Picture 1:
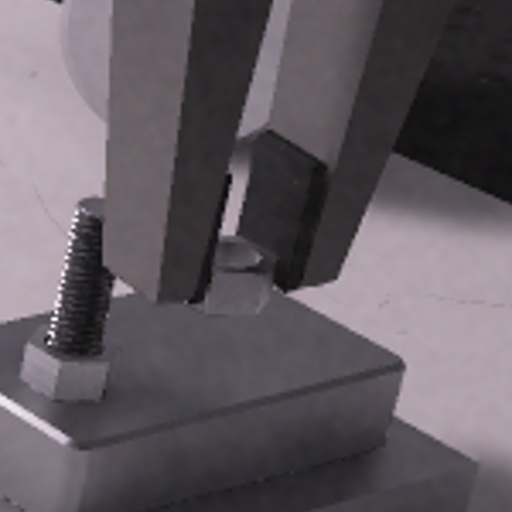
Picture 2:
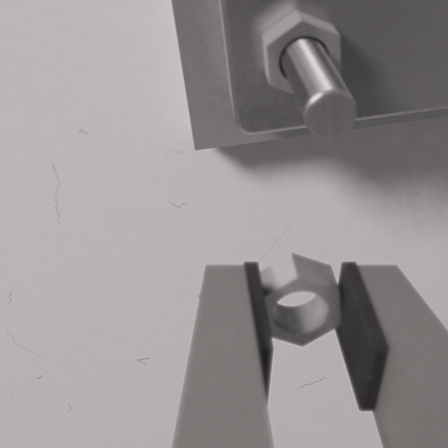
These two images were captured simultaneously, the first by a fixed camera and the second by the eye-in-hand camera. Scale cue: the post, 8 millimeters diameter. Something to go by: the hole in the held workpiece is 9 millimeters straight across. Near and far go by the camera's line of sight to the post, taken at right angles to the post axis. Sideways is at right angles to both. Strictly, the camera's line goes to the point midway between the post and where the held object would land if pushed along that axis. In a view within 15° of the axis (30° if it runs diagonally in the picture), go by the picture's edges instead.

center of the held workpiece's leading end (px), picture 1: (217, 297)
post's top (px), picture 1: (103, 206)
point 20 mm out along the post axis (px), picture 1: (129, 82)
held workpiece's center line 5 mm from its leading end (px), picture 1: (224, 265)
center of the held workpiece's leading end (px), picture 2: (293, 286)
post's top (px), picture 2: (331, 115)
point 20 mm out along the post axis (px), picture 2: (365, 184)
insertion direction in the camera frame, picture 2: [-0.02, -0.50, 0.86]
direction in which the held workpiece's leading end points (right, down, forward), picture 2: [-0.02, -0.50, 0.86]
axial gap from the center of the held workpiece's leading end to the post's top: 0.2 mm
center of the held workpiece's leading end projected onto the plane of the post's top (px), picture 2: (293, 285)
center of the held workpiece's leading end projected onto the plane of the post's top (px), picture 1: (217, 298)
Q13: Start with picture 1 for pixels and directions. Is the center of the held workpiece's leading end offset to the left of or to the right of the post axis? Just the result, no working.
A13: right
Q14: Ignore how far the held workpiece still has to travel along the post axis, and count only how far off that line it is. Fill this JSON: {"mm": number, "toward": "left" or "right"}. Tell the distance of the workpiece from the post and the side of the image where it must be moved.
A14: {"mm": 18.4, "toward": "left"}
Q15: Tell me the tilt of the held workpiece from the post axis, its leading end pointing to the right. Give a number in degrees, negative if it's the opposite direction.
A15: 0
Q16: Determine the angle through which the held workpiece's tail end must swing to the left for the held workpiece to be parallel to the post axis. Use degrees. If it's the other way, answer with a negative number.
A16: 0
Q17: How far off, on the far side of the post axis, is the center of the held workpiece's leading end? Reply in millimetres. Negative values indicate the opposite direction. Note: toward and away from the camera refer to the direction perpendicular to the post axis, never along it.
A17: -26.0
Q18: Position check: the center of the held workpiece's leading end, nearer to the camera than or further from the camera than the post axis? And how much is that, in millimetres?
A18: nearer, 26.0 mm
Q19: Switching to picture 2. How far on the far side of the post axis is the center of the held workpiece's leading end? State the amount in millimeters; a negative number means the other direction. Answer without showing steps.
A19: +28.7
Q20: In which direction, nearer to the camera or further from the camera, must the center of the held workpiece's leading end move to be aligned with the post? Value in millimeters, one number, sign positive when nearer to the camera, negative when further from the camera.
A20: +28.7
